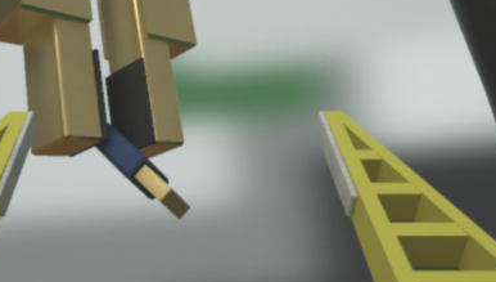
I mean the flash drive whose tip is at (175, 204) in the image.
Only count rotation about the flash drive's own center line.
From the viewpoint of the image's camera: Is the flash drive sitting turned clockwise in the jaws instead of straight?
yes

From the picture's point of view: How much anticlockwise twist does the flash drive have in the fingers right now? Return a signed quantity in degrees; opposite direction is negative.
-31

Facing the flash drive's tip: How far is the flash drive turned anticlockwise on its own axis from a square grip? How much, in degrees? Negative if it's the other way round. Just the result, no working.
-31
